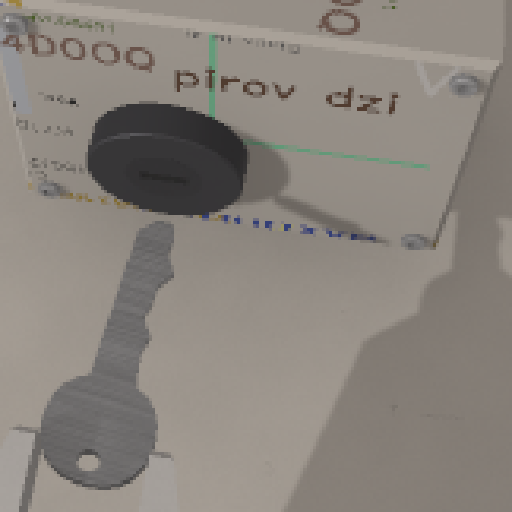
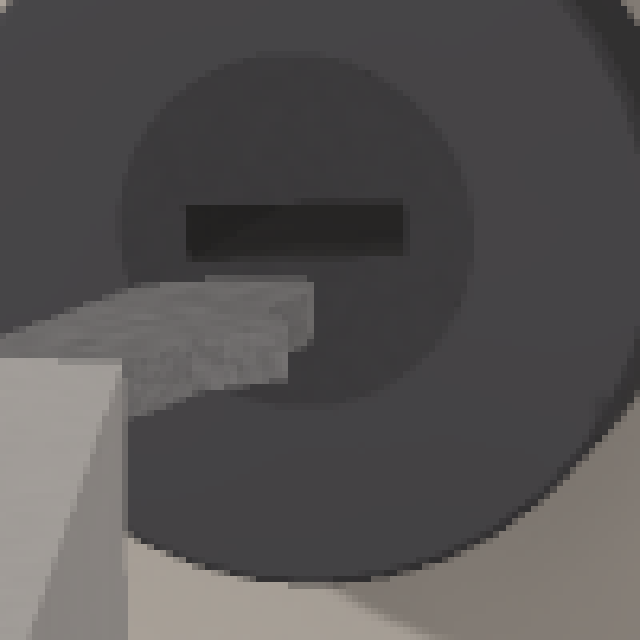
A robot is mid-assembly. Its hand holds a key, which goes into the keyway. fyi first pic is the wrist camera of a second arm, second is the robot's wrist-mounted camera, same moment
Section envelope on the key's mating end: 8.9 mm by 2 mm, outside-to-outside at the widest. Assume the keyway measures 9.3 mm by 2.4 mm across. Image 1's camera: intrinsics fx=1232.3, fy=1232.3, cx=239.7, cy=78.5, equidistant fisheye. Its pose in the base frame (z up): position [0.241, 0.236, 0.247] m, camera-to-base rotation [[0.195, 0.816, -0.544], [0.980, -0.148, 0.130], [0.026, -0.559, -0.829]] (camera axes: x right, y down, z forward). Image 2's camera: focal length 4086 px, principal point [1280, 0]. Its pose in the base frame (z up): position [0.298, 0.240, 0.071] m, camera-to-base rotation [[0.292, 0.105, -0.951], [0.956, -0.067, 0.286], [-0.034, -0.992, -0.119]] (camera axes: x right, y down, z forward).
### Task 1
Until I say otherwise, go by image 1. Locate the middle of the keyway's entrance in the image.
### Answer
[163, 177]
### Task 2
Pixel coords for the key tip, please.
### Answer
[165, 224]
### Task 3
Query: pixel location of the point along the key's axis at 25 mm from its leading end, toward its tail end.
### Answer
[127, 342]
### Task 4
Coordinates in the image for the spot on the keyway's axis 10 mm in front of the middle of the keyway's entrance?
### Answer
[154, 224]
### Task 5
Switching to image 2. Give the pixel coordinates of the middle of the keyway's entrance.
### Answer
[295, 231]
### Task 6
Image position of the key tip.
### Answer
[281, 304]
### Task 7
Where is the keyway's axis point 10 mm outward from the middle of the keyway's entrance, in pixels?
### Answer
[222, 276]
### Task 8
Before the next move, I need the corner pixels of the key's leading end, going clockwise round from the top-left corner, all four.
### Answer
[249, 276], [314, 280], [313, 331], [248, 327]
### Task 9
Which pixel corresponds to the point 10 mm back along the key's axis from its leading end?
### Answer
[176, 347]
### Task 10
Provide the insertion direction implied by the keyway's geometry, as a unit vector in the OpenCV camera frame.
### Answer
[0.05, -0.12, 0.99]
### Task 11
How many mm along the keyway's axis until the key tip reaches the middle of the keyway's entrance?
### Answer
9.1 mm
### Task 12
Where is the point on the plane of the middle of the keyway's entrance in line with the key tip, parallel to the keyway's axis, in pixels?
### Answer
[344, 261]
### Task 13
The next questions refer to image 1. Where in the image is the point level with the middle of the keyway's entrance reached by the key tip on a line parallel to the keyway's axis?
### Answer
[174, 182]
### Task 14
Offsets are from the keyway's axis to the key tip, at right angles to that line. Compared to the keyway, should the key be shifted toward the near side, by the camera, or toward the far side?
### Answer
Toward the near side, 1.1 mm.
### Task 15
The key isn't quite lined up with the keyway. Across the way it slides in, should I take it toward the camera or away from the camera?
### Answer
toward
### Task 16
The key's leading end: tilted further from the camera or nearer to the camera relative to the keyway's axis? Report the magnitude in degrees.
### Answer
1° further
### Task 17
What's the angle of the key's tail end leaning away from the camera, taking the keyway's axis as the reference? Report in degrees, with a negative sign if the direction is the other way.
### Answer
-1
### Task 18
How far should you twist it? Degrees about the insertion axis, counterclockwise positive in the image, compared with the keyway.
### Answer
+3
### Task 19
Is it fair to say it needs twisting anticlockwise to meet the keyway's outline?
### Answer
Yes
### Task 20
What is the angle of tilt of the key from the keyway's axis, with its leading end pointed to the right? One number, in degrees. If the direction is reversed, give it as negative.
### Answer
6
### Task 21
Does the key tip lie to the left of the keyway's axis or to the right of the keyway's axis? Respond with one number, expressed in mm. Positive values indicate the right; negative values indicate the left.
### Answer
2.1
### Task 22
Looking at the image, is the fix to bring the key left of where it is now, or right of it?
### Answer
The fix is to bring it left.
